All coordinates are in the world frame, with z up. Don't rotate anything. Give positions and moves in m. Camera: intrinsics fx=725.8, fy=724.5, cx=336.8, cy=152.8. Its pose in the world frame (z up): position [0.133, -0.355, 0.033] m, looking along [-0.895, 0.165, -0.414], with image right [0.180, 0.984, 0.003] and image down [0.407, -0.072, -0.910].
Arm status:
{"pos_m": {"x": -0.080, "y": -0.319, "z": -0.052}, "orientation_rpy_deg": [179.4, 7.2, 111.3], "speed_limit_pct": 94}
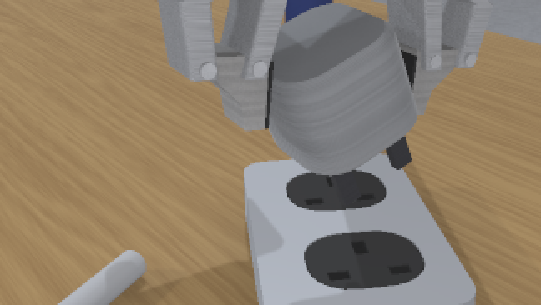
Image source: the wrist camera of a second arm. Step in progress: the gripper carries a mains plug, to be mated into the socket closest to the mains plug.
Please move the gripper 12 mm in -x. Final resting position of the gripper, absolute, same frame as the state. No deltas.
{"x": -0.092, "y": -0.319, "z": -0.052}
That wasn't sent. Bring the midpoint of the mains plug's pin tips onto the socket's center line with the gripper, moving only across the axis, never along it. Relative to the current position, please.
{"x": 0.000, "y": 0.002, "z": 0.000}
